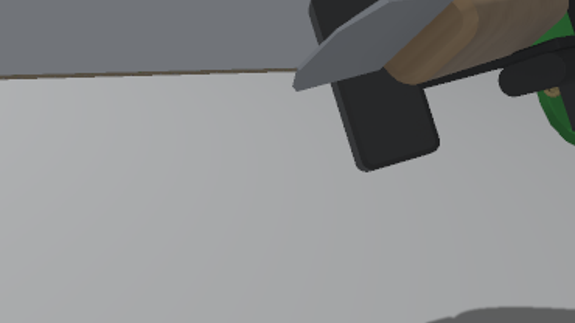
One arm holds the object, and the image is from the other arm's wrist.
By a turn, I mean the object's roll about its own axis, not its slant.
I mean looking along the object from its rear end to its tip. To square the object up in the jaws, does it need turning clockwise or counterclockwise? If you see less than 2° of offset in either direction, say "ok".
counterclockwise
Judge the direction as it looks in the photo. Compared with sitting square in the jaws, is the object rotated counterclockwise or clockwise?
counterclockwise
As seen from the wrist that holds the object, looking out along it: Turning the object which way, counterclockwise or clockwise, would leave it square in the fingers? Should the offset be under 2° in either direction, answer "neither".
counterclockwise
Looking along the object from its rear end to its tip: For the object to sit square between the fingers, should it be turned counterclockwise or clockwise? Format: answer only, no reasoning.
counterclockwise
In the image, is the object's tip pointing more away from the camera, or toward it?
toward
